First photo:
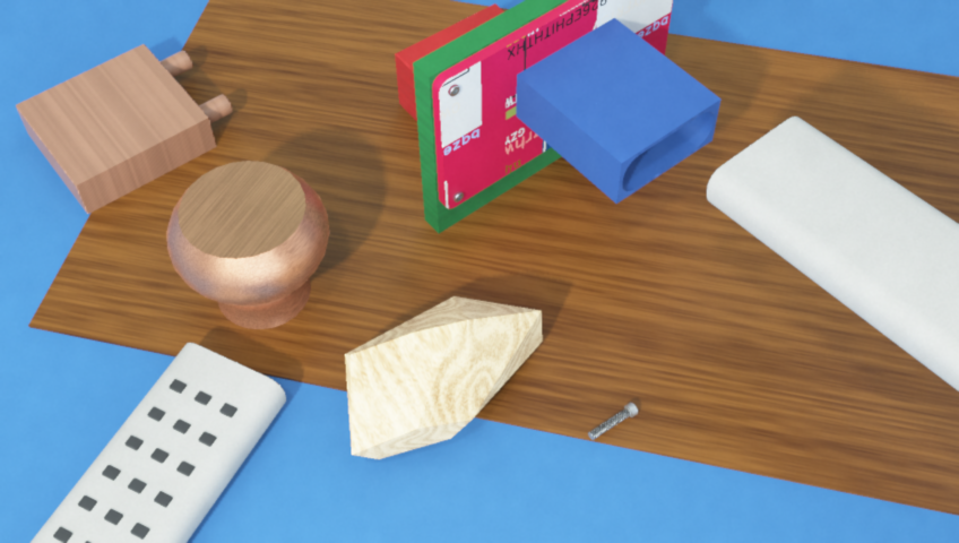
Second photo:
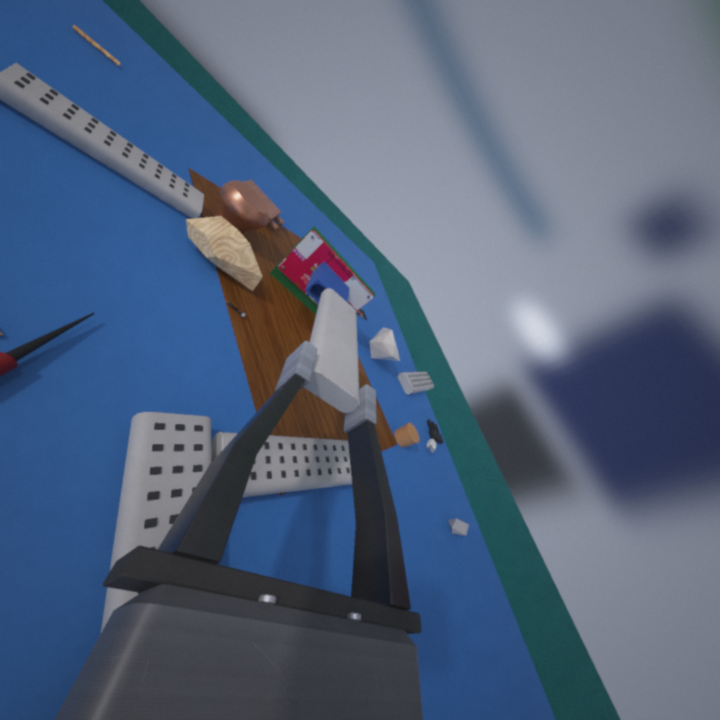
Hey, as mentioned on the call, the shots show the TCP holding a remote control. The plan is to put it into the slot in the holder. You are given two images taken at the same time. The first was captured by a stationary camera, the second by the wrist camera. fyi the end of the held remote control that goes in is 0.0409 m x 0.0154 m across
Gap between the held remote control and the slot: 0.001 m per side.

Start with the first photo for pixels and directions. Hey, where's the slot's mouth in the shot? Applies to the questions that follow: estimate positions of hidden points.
(668, 151)
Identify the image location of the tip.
(753, 158)
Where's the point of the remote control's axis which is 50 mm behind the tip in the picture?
(877, 247)
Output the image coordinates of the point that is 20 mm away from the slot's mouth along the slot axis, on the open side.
(710, 185)
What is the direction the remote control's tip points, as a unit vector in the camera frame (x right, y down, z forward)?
[-0.60, -0.57, 0.56]
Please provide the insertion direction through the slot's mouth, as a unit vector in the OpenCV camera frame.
[-0.63, -0.62, 0.47]
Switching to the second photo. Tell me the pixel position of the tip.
(338, 304)
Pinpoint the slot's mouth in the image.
(326, 299)
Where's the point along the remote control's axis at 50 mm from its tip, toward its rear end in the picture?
(336, 328)
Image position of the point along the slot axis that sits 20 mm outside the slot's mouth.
(323, 308)
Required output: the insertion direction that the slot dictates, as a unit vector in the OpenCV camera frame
[0.03, -0.64, 0.77]
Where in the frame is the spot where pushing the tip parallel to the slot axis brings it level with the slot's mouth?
(341, 291)
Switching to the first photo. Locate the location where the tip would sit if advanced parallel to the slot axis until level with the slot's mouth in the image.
(684, 104)
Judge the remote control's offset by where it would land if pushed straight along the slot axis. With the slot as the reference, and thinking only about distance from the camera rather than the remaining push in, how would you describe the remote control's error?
Closer to the camera than the target
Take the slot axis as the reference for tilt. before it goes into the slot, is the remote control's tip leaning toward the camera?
no
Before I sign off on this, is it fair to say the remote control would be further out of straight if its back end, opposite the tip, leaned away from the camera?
No
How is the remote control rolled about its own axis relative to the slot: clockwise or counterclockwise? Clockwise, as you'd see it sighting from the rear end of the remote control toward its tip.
counterclockwise
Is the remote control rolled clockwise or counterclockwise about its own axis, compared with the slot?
counterclockwise
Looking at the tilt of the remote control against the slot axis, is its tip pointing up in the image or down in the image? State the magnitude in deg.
down, 2°
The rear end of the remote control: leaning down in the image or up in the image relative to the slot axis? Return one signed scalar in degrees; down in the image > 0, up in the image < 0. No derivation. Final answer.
-2
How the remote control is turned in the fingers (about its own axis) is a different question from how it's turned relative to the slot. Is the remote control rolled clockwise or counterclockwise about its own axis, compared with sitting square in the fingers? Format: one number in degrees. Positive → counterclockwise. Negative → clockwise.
-1
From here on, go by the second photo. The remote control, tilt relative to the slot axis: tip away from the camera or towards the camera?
away
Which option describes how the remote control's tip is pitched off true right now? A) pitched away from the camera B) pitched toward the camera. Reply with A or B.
A
